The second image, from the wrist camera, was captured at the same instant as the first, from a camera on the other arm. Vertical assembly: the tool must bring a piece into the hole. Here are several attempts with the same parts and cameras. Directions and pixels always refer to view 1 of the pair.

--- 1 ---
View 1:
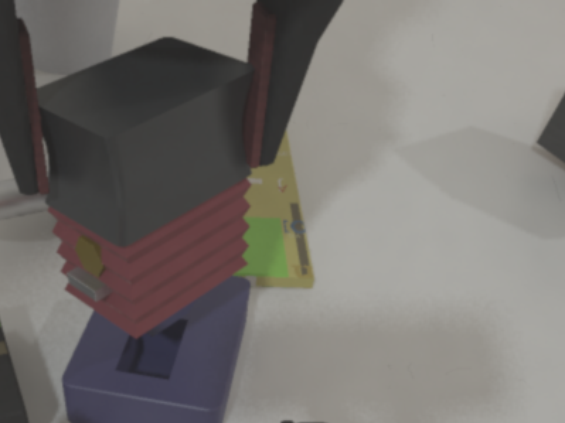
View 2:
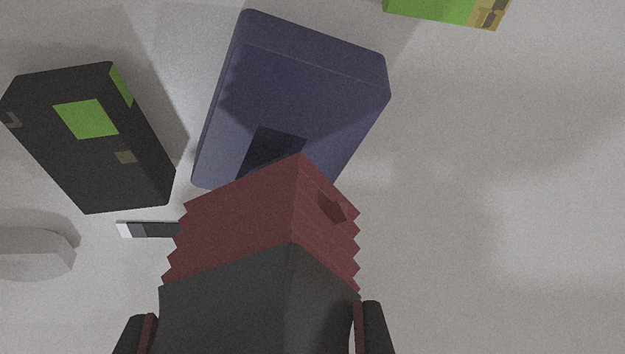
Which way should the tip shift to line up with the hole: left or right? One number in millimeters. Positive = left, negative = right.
+2.1
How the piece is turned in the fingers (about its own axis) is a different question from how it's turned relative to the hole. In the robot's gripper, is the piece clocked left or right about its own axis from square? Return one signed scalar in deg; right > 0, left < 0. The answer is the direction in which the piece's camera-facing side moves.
+27.7
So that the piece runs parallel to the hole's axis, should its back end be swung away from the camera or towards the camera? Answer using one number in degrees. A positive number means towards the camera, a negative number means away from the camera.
-0.3
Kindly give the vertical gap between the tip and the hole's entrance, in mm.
5.9

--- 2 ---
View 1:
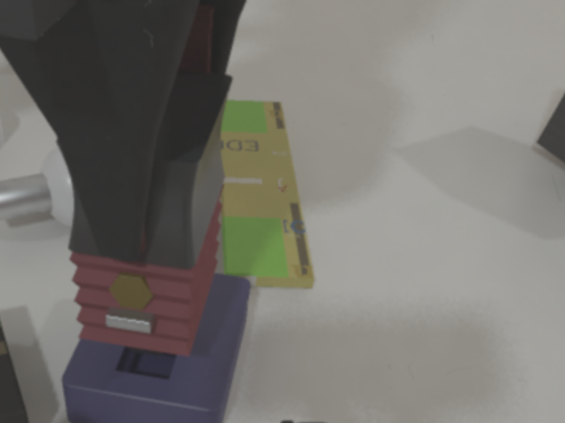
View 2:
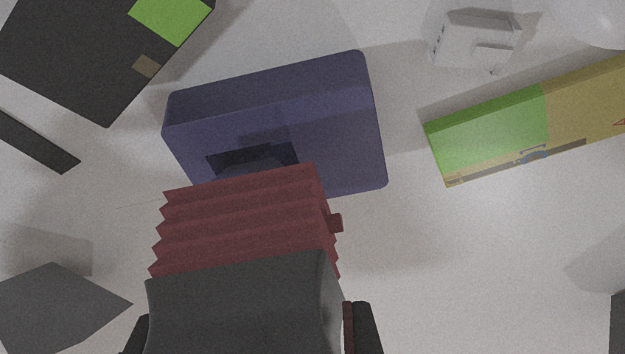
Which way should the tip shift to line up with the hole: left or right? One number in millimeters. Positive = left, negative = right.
0.0
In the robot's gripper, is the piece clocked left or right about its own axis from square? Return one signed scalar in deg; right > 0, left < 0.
+6.3
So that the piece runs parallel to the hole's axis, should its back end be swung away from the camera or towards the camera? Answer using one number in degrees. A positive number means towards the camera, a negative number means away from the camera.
-0.1
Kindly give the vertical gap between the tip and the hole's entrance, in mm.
2.2

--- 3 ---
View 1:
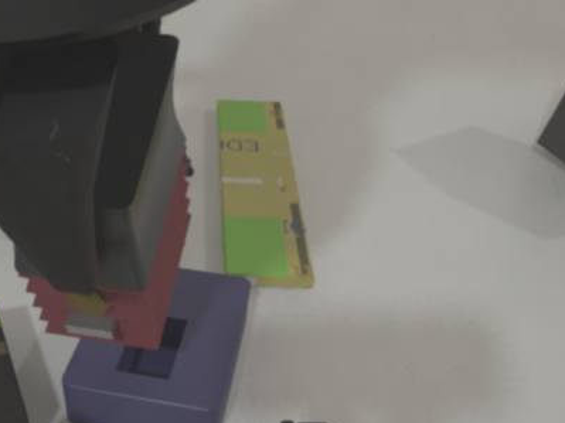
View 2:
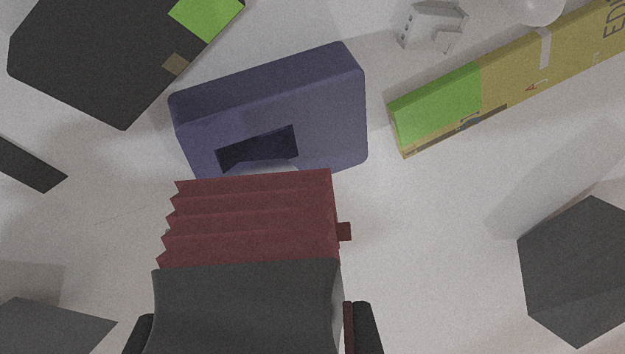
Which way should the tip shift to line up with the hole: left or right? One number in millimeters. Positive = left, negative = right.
-6.0
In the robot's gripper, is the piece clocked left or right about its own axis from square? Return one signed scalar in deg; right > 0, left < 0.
0.0
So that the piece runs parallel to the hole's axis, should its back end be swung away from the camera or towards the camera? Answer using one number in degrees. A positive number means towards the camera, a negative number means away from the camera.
-18.3
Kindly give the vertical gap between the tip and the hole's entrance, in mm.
12.4

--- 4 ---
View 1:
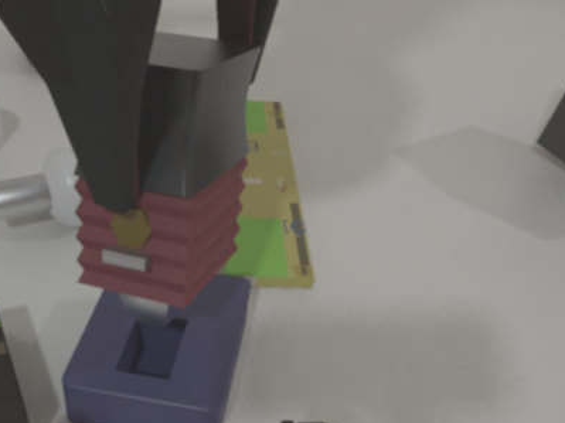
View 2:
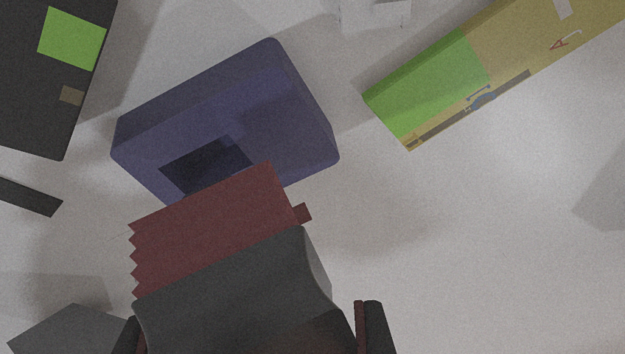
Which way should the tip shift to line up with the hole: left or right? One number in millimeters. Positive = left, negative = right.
+2.0
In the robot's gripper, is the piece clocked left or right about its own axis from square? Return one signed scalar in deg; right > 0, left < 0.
+10.0
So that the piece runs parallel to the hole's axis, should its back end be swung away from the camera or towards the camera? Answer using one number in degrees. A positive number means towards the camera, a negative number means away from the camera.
+11.6
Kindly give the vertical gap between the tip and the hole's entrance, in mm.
9.8

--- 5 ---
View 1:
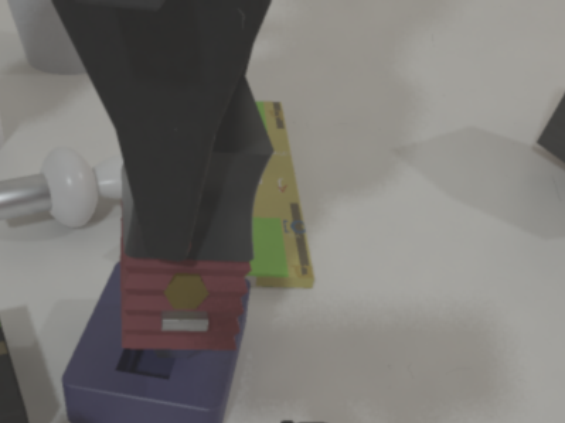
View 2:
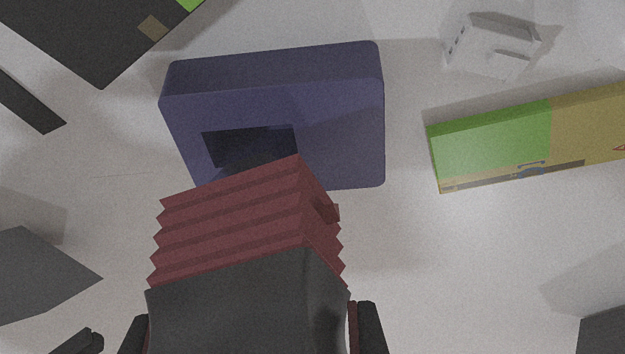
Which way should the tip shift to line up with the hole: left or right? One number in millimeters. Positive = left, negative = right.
+4.5
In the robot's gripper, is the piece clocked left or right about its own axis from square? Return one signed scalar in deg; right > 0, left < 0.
+16.3
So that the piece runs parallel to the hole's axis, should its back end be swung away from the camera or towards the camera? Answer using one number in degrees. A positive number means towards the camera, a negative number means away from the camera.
+2.3
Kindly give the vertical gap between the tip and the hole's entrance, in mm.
2.2

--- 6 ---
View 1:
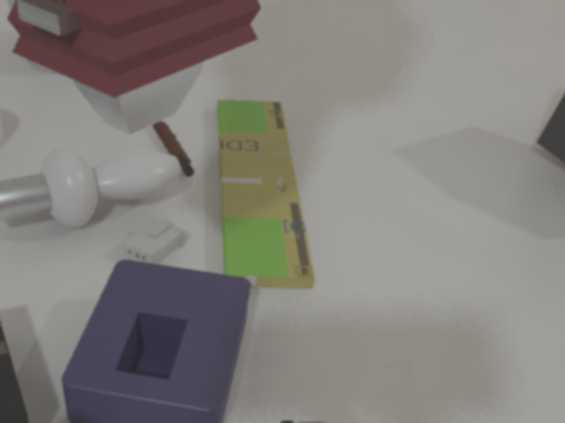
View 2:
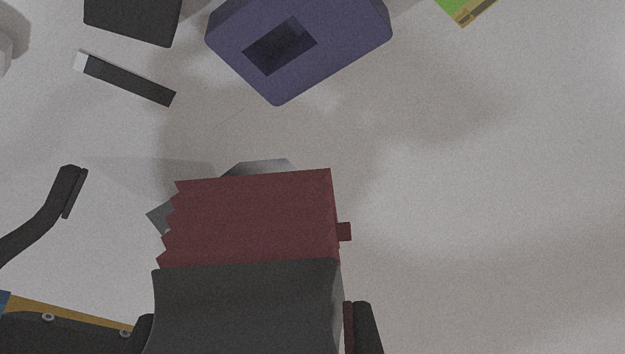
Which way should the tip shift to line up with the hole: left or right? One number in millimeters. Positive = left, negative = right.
-2.3
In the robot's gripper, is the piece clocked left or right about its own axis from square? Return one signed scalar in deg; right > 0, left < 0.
0.0
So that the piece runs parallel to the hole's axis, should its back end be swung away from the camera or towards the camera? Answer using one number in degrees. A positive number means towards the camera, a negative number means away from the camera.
0.0
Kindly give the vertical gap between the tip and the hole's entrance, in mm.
58.9
